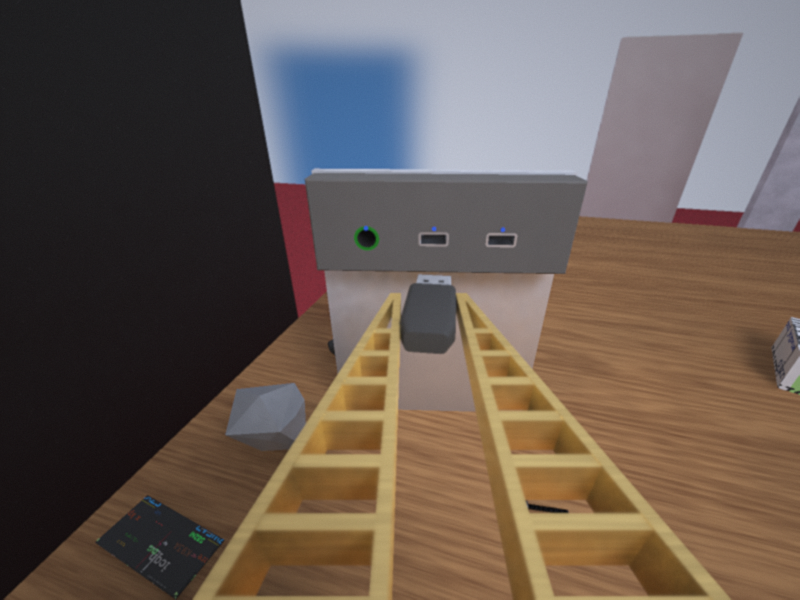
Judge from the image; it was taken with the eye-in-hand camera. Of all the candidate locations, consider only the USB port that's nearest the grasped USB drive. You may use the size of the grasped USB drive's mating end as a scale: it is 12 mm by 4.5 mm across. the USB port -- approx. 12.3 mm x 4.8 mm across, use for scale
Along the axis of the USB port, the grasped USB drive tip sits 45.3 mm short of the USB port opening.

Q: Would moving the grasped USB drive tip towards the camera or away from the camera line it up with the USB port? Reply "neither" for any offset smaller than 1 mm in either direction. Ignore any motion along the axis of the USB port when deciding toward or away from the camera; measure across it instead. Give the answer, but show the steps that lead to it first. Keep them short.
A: Tip at (434, 280), USB port at (433, 239)
Gap along the axis ≈ 45.3 mm
Pushed straight in, it lands at (431, 239)
Its miss has a component of 0.2 px towards the camera
Scale that way ≈ 2.01 px/mm
Offset = 0.2 / 2.01 = 0.1 mm
Final answer: neither
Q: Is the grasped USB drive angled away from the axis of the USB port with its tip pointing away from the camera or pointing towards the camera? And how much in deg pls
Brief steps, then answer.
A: If it were straight, the grasped USB drive would be seen about 26° from end-on
It's seen about 23° from end-on
Its back end leans 26 - 23 = 3° towards the camera, so its tip points away from the camera
Final answer: away, 3°
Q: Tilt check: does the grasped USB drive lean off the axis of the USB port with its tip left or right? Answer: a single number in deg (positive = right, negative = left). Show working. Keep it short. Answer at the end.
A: Tip at (434, 280)
30 mm back along its center line: (428, 320)
If it were straight, that would be at (437, 325)
The difference has a component of 8.1 px left
At about 3.43 px/mm, that's 8.1 / 3.43 = 2.4 mm
Its back end leans asin(2.4 / 30) = 5° that way, so its tip points right
Final answer: 5
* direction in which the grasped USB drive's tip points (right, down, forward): [0.12, -0.45, 0.88]
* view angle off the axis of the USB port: 19°
